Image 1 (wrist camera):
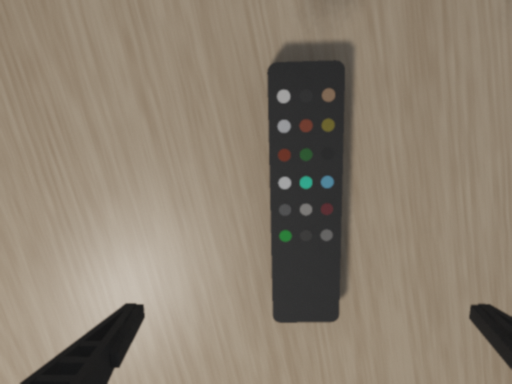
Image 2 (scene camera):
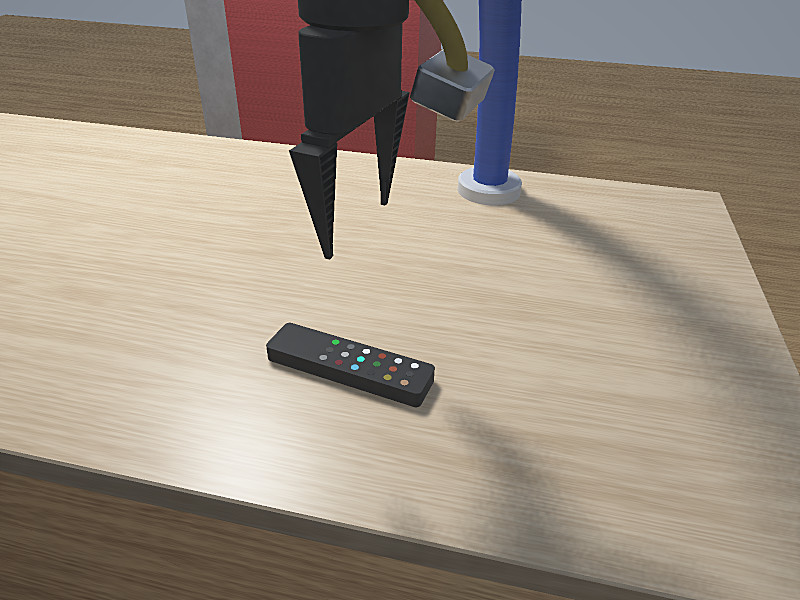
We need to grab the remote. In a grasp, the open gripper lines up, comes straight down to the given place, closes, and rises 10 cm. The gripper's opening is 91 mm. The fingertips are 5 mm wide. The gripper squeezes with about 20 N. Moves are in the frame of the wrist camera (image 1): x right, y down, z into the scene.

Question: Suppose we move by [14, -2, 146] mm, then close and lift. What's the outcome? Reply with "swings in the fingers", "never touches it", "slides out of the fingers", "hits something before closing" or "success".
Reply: success

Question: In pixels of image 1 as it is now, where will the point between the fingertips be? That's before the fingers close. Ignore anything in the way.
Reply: [300, 242]

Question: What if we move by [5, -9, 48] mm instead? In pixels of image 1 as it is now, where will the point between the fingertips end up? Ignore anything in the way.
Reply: [303, 253]

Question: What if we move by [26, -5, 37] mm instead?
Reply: [363, 269]

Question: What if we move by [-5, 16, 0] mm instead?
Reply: [286, 369]

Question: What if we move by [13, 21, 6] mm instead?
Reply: [346, 376]

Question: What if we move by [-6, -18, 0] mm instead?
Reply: [284, 245]

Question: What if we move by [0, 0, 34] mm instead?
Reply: [294, 284]

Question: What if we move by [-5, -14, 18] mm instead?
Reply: [281, 252]
